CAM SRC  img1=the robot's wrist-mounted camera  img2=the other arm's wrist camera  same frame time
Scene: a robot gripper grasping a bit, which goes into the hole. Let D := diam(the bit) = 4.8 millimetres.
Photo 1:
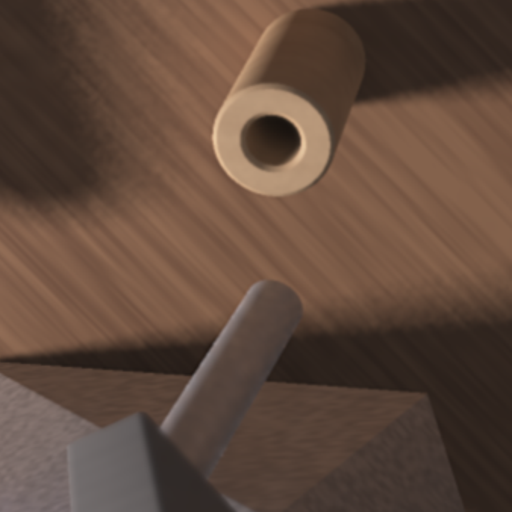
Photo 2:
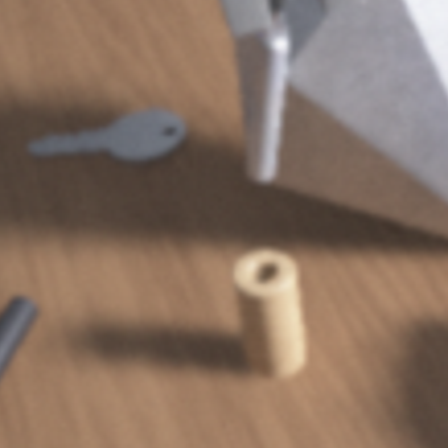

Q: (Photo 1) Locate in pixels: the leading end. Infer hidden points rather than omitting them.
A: [276, 301]
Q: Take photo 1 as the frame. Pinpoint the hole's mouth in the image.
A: [272, 142]
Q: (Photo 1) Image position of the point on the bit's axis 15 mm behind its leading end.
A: [215, 402]
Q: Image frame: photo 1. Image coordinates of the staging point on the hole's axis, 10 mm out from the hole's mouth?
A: [252, 185]
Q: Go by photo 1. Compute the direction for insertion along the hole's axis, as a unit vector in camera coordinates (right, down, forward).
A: [0.33, -0.37, 0.87]
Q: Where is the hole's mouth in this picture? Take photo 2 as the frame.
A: [263, 271]
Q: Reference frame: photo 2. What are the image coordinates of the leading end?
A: [259, 174]
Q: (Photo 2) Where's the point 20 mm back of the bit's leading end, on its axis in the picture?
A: [269, 75]
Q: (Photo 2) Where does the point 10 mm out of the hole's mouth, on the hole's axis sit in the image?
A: [256, 228]
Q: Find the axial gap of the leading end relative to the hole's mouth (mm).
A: 14.6
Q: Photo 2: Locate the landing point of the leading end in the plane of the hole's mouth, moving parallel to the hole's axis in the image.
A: [267, 236]
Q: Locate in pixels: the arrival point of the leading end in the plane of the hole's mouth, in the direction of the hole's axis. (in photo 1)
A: [303, 229]
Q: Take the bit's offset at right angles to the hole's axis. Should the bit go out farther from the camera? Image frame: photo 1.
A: No
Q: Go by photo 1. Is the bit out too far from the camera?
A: Yes
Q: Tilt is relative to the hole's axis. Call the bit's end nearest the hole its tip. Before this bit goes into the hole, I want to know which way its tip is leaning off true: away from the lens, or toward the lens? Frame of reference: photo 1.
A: Toward the lens
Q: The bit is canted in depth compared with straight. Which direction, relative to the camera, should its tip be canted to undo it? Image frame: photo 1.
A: Away from the camera
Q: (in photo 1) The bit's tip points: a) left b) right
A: b
